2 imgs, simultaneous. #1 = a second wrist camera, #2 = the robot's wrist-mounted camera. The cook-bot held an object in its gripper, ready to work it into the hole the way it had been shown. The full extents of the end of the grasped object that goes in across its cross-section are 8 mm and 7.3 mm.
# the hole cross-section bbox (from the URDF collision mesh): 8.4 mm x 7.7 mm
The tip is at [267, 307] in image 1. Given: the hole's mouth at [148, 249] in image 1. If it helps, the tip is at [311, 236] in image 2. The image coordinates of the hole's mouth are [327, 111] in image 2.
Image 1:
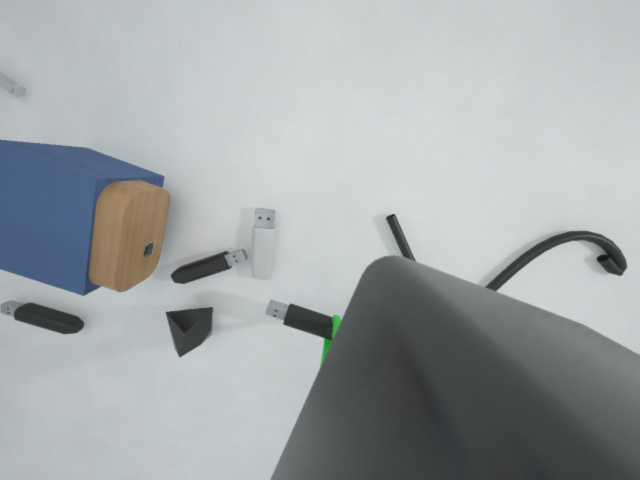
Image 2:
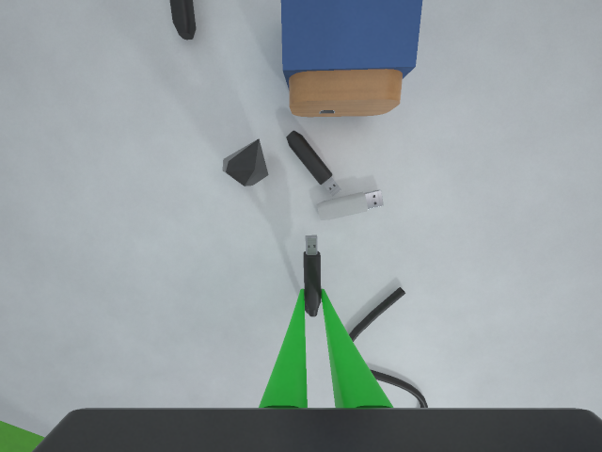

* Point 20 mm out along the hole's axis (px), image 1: [181, 261]
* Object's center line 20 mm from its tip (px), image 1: [298, 317]
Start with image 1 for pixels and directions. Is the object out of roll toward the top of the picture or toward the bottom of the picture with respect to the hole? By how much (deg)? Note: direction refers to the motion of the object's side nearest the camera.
Can't tell exactly from this view: somewhere between 9.0 degrees up and 20.0 degrees down. I'd look again from closer, or from another side.
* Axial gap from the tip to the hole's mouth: 77.2 mm
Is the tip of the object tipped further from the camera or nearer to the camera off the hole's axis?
Further
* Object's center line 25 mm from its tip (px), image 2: [312, 271]
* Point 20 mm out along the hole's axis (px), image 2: [326, 147]
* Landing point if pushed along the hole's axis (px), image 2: [312, 110]
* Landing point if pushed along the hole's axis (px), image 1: [142, 265]
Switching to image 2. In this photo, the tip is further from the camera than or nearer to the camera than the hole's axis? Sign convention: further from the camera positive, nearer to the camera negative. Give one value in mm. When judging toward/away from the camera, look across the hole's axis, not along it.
-3.6
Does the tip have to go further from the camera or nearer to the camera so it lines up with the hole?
Further
